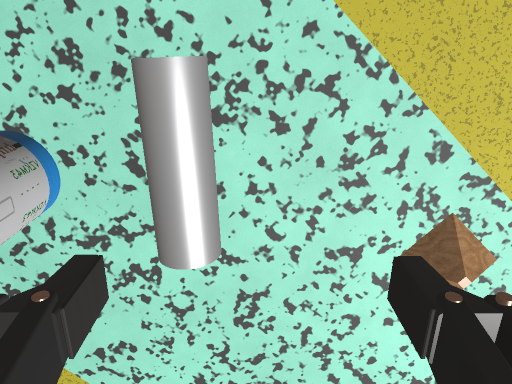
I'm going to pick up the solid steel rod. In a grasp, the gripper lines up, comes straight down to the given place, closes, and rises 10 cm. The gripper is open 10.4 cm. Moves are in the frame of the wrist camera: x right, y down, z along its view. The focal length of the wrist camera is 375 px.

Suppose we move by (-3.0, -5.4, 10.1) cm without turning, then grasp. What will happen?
It's held firmly, and lifts cleanly.
